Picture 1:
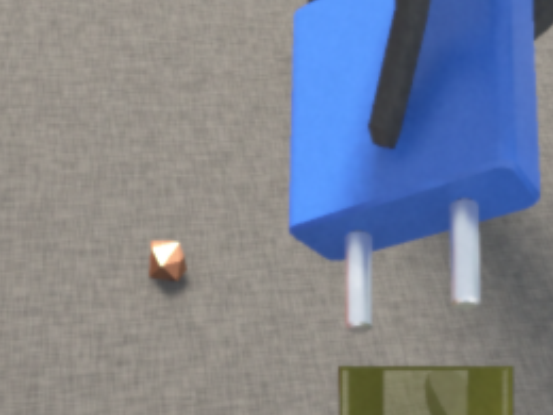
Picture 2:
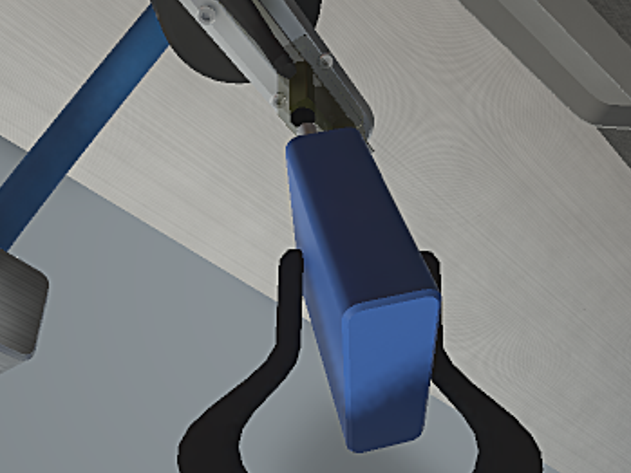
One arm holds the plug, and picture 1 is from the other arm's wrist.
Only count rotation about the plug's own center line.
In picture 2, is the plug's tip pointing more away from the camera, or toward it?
away
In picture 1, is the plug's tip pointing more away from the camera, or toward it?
toward
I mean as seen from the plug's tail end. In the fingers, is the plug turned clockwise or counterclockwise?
counterclockwise
